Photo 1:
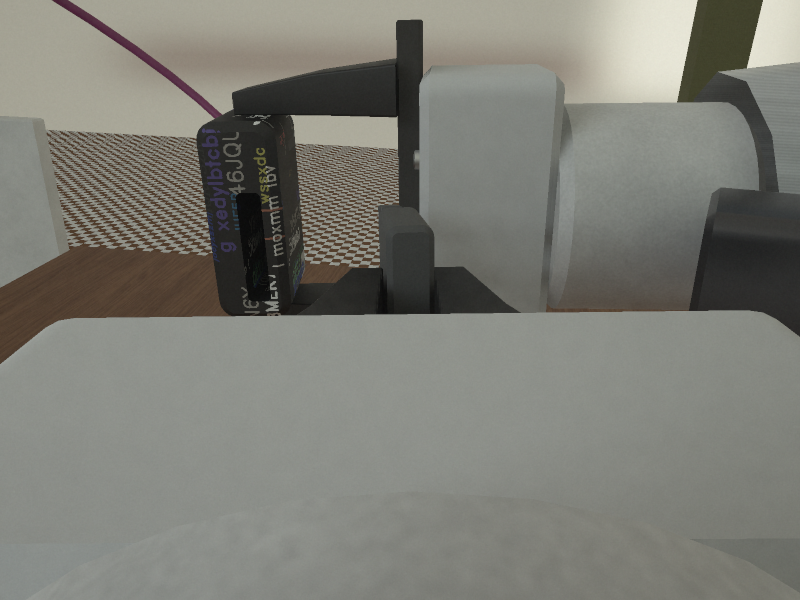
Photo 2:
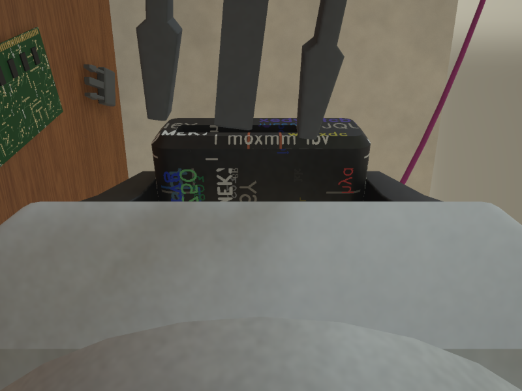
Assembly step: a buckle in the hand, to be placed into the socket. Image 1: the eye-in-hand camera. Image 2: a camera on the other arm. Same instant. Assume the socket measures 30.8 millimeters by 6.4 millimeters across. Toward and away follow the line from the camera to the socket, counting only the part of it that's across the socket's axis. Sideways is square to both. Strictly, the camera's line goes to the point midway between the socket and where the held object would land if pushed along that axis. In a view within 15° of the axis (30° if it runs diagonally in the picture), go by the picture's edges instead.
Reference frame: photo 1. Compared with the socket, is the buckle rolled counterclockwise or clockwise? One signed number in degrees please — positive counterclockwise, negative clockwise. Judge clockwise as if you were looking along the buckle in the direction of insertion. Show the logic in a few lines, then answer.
Across its tip, its midline runs from [379, 258] to [399, 257]
Matched to the socket, that would run from [379, 258] to [399, 257]
So it's rolled about 0°
=> 0
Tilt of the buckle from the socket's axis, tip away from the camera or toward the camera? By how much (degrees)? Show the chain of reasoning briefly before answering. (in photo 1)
Tip at [389, 258]
30 mm back along its center line: [400, 289]
If it were straight, that would be at [387, 308]
The difference has a component of 21.2 px toward the camera
At about 4.52 px/mm, that's 21.2 / 4.52 = 4.7 mm
Its rear end leans asin(4.7 / 30) = 9° that way, so its tip points away from the camera
=> Away, 9°
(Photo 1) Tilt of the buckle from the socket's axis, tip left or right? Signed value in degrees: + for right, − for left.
-2
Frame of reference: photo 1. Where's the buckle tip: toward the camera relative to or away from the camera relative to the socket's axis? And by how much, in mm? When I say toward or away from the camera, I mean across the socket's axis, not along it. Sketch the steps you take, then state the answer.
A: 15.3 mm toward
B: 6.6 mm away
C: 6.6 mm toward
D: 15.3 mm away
Photo 1: tip at [389, 258], socket at [253, 249]
Photo 2: tip at [233, 123], socket at [237, 128]
Let g be the gap along the axis, d the offset away from photo 1's camera, and s the offset to the right in photo 1
s ≈ 33.5 mm
In photo 1 it looks -16.1 mm out along the axis: 0.39 g + 0.89 d - 0.22 s = -16.1
In photo 2 it looks 0.9 mm out along the axis: 0.95 g + 0.13 d - 0.27 s = 0.9
Solving: g = 12.6 mm, d = -15.3 mm
=> A
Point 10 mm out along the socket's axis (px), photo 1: [245, 262]
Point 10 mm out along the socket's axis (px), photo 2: [236, 89]
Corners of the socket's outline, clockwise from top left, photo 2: [179, 125], [297, 125], [299, 132], [174, 132]
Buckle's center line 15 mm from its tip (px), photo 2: [244, 24]
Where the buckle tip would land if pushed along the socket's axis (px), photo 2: [235, 193]
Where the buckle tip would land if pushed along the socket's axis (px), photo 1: [390, 241]
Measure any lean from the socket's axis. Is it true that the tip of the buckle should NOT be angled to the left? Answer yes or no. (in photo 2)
yes
